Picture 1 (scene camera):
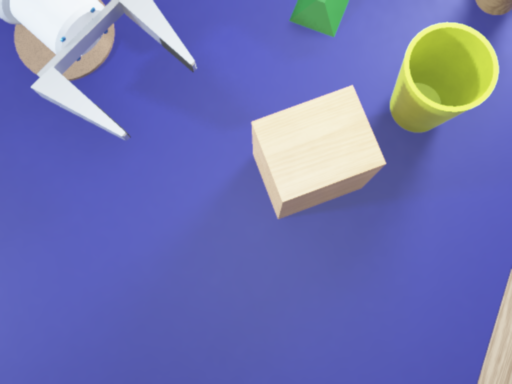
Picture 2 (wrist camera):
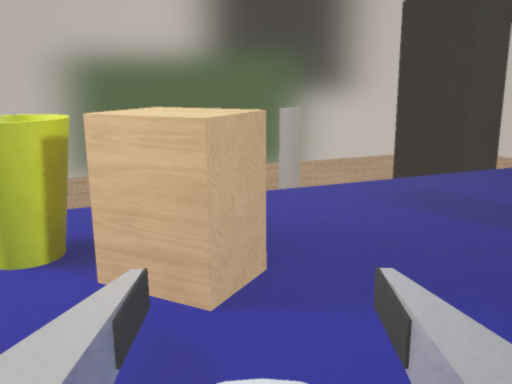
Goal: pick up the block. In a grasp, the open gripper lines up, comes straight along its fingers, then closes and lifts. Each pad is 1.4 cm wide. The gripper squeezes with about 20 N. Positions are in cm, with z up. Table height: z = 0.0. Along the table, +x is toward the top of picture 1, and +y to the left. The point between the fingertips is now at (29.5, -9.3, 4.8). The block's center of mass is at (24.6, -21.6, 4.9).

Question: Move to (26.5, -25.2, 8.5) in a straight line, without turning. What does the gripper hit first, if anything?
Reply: The block
